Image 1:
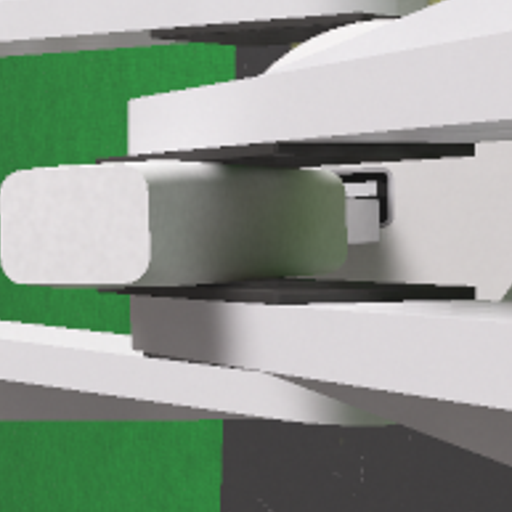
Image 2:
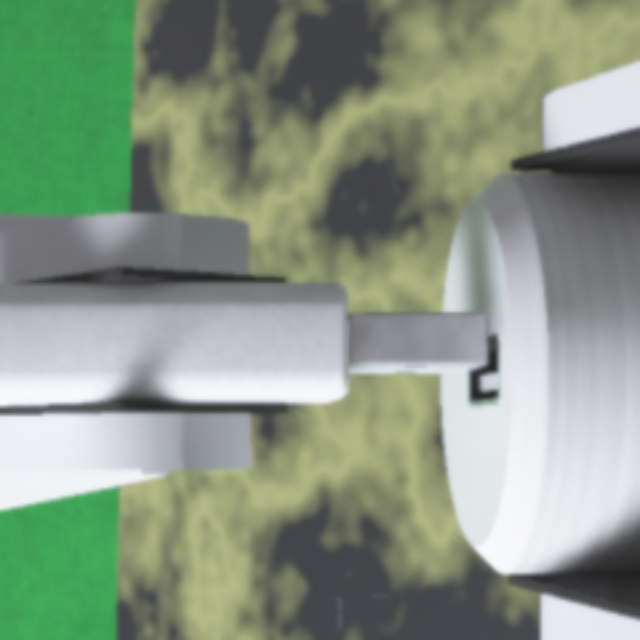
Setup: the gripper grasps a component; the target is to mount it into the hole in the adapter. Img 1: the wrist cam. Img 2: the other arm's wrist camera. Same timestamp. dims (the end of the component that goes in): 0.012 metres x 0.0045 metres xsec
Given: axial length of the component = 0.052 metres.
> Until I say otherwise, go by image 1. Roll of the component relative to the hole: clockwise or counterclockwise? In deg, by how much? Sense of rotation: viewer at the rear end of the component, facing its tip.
1 degree counterclockwise
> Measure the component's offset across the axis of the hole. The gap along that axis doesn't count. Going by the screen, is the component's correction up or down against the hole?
The correction is up on the screen.
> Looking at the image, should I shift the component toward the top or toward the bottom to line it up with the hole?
Shift it toward the top of the image.
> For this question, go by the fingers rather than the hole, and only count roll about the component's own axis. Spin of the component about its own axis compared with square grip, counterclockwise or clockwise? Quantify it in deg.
1 degree counterclockwise
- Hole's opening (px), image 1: [326, 198]
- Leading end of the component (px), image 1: [321, 223]
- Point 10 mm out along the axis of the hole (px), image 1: [289, 197]
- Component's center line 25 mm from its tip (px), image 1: [218, 224]
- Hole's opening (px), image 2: [483, 371]
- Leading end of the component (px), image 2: [474, 343]
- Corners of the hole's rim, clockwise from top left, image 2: [468, 347], [498, 338], [499, 398], [469, 401]
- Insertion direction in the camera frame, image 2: [1.00, -0.01, 0.03]
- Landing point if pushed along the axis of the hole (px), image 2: [483, 343]
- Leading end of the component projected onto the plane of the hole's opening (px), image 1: [324, 223]
